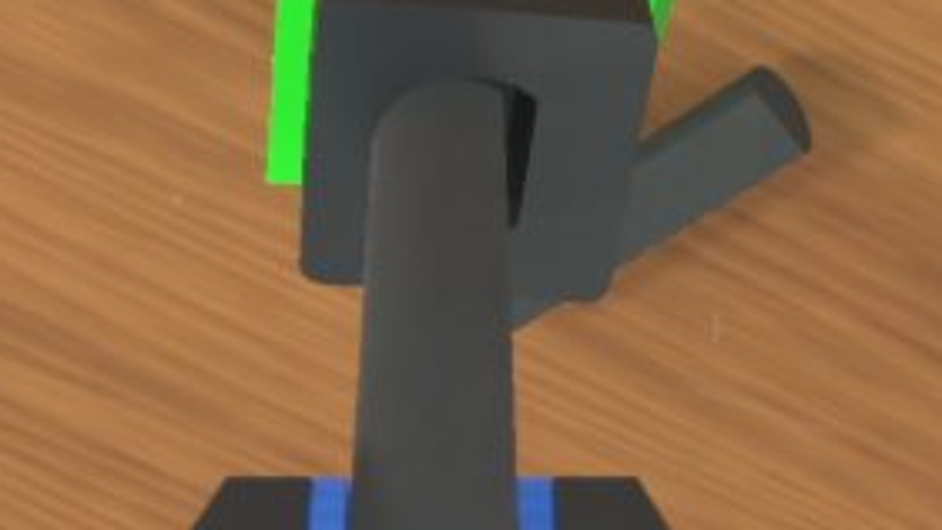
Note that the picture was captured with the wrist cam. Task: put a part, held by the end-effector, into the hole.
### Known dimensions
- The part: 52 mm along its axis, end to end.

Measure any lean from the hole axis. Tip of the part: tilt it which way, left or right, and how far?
2° to the left
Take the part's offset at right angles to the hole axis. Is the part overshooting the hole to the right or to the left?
left
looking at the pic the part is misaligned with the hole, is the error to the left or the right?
to the left
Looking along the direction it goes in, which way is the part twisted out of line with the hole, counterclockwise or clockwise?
It's twisted 6° counterclockwise out of line.
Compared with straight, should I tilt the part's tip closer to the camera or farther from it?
Closer to the camera.
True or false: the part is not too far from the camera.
True
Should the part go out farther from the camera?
Yes
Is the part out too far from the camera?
No
